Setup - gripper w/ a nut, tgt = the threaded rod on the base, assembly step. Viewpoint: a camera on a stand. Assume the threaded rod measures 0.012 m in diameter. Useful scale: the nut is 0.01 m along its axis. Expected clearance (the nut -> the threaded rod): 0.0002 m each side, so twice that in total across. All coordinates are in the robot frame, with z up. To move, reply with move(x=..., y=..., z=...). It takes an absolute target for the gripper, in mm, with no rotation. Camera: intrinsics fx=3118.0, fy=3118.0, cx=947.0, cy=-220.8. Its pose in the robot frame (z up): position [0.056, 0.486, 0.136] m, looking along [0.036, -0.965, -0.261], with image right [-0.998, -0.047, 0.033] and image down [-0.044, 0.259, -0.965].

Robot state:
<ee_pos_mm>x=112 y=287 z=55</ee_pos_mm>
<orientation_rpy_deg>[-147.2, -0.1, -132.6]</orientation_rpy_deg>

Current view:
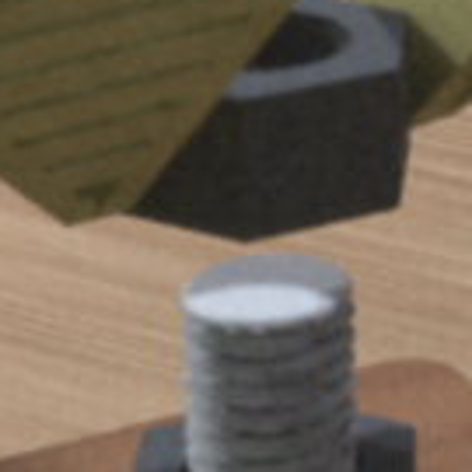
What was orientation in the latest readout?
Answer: [-147.2, -0.1, -132.6]
